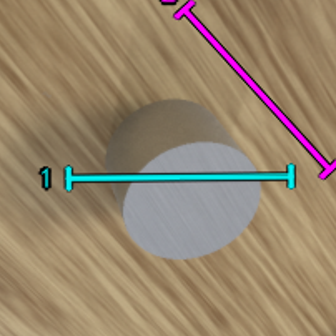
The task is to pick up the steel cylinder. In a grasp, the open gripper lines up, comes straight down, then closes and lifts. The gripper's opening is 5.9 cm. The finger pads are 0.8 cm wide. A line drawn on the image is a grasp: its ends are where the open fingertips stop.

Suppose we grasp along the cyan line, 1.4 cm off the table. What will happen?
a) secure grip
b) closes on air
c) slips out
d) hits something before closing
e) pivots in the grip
a
